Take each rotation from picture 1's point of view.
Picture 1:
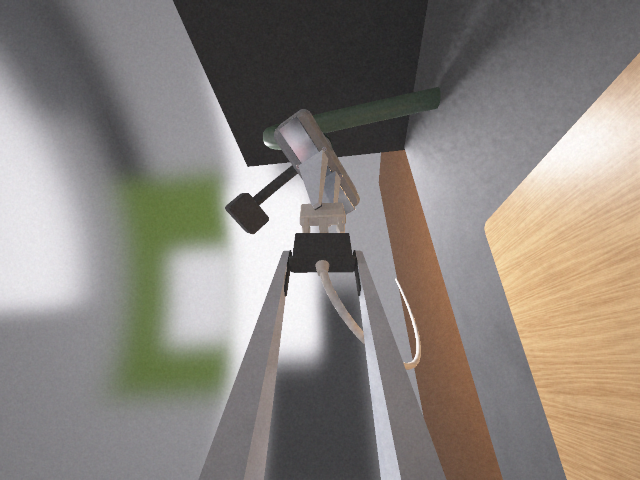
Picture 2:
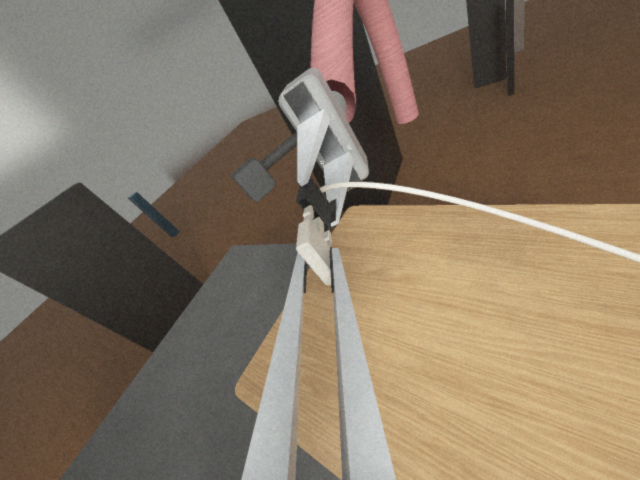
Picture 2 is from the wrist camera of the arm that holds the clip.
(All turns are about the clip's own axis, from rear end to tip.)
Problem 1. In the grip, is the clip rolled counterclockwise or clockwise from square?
clockwise
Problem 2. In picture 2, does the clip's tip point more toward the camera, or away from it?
away
